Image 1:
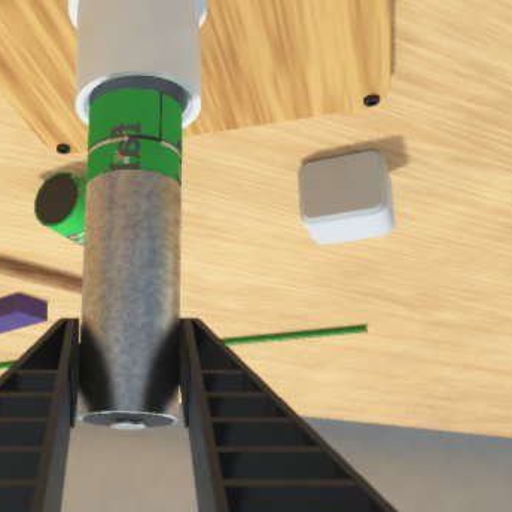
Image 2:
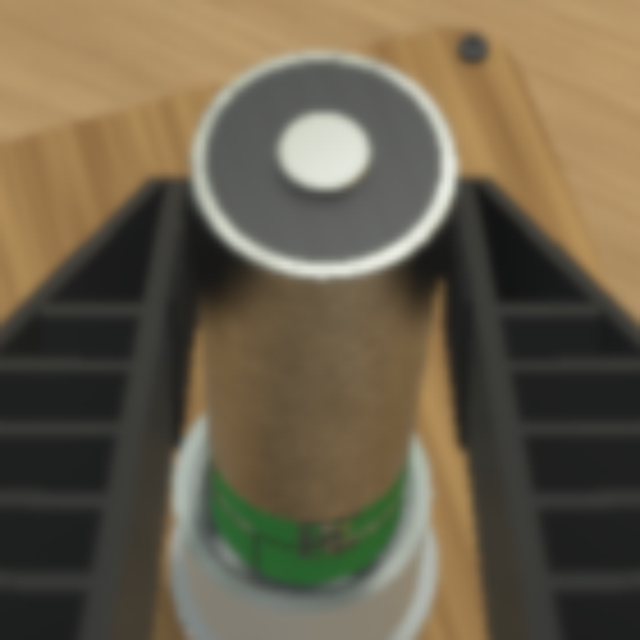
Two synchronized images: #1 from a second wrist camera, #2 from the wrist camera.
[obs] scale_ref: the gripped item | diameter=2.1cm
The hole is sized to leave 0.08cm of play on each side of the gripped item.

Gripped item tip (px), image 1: [135, 111]
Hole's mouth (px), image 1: [138, 107]
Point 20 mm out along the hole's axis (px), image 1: [138, 188]
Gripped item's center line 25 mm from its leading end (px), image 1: [133, 216]
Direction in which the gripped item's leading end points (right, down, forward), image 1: [0.03, -0.98, 0.22]
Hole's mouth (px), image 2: [301, 490]
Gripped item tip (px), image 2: [306, 495]
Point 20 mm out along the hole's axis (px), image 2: [300, 421]
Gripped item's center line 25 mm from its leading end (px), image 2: [311, 399]
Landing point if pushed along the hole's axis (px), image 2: [306, 501]
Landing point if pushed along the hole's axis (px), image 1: [135, 104]
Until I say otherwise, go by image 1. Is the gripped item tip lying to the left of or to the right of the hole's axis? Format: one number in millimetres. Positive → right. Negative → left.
-0.5
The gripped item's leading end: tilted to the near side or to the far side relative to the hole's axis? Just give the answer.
Near side
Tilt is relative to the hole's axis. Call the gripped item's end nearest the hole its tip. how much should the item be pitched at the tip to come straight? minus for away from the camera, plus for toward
-2.0°
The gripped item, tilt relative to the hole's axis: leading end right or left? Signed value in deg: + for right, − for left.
1.5
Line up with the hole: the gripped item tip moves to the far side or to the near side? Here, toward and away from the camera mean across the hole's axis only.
Far side
